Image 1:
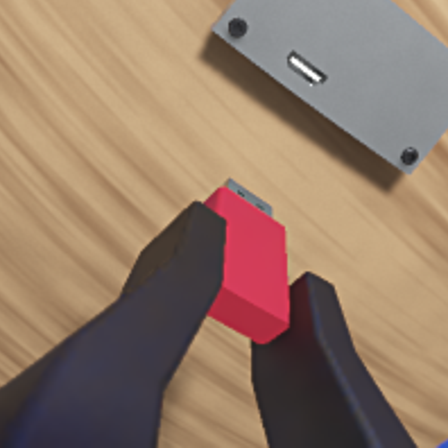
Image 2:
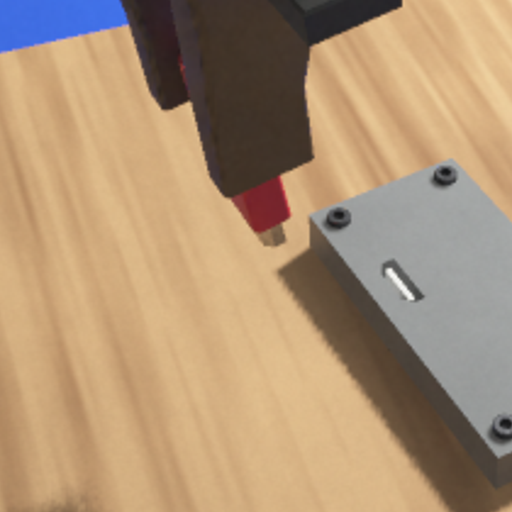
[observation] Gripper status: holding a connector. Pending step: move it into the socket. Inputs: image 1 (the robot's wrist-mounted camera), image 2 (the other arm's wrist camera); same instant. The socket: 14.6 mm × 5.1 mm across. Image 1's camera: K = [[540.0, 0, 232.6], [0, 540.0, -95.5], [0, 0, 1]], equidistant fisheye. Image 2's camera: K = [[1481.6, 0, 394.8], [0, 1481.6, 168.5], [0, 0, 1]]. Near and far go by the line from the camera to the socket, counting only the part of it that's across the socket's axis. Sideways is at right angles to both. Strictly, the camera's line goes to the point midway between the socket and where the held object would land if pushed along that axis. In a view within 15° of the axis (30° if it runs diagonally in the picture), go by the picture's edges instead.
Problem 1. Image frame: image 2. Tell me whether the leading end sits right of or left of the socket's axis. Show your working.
Leading end at (262, 227), socket at (400, 281)
Gap along the axis ≈ 34.3 mm
Pushed straight in, it lands at (271, 336)
Its miss has a component of 130.4 px left
Scale that way ≈ 4.38 px/mm
Offset = 130.4 / 4.38 = 29.8 mm
Answer: left
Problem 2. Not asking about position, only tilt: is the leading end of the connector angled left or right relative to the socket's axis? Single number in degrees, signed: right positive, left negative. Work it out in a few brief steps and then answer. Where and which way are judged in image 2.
Leading end at (262, 227)
10 mm back along its center line: (252, 194)
If it were straight, that would be at (259, 192)
The difference has a component of 7.1 px left
At about 4.91 px/mm, that's 7.1 / 4.91 = 1.4 mm
Its rear end leans asin(1.4 / 10) = 8° that way, so its leading end points right
Answer: 8
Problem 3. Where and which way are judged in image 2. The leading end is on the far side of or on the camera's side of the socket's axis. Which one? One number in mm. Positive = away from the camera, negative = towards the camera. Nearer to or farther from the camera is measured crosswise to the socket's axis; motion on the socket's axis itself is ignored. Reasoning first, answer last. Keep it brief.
Image 2: leading end at (262, 227), socket at (400, 281)
Image 1: leading end at (245, 197), socket at (305, 70)
Let g be the gap along the axis, d the offset away from image 2's camera, and s the offset to the right in image 2
s ≈ -29.8 mm
In image 2 it looks 11.1 mm out along the axis: 0.69 g + 0.73 d + 0.05 s = 11.1
In image 1 it looks 15.9 mm out along the axis: 0.28 g - 0.92 d + 0.27 s = 15.9
Solving: g = 34.6 mm, d = -15.5 mm
Answer: -15.5
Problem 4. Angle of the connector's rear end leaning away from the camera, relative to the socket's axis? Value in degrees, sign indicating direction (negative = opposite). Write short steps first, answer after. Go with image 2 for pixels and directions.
Leading end at (262, 227)
10 mm back along its center line: (252, 194)
If it were straight, that would be at (259, 192)
The difference has a component of 2.0 px towards the camera
At about 3.35 px/mm, that's 2.0 / 3.35 = 0.6 mm
Its rear end leans asin(0.6 / 10) = 3° that way, so its leading end points away from the camera
Answer: -3
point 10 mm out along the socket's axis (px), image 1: (312, 77)
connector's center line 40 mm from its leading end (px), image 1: (237, 302)
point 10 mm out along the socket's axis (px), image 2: (400, 251)
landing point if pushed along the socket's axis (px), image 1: (237, 150)
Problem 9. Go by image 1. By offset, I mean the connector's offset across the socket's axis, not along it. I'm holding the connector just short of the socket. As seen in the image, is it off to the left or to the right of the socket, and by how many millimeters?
To the left, 29.4 mm
